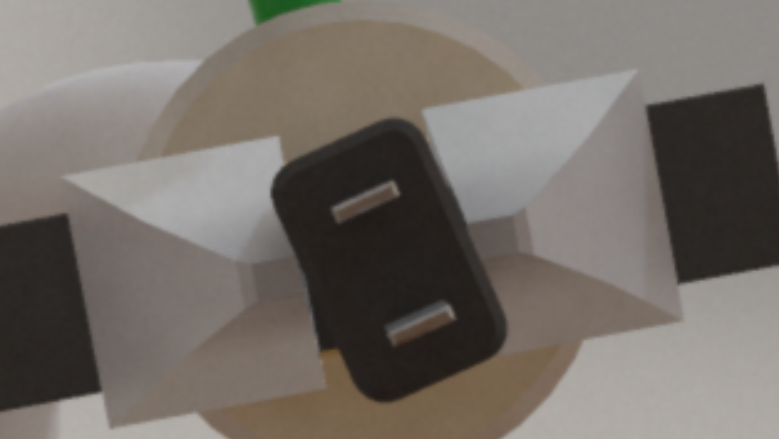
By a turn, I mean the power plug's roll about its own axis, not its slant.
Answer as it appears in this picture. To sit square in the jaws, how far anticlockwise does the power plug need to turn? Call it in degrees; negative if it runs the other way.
-14

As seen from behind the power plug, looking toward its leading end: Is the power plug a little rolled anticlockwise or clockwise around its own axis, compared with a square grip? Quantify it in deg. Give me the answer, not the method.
clockwise, 14 degrees
